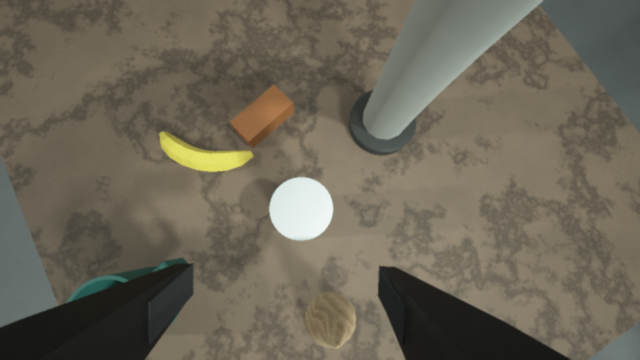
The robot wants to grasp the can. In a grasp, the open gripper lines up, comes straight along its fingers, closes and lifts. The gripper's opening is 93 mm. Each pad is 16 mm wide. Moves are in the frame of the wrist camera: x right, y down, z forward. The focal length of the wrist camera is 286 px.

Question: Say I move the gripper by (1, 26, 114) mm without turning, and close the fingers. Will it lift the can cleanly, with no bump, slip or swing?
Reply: No.
